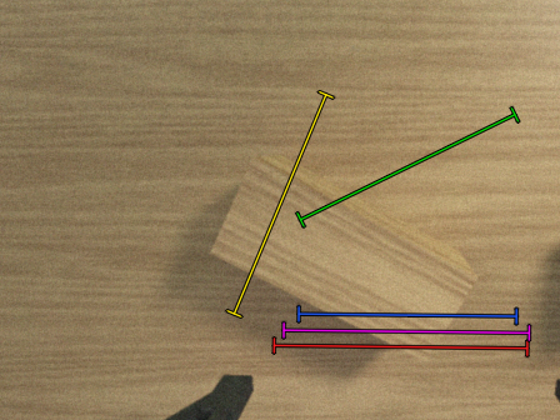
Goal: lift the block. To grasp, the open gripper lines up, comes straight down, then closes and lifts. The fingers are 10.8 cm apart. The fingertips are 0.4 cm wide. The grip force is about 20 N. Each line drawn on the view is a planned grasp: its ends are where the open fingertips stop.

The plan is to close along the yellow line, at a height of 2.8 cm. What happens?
It's held firmly, and lifts cleanly.
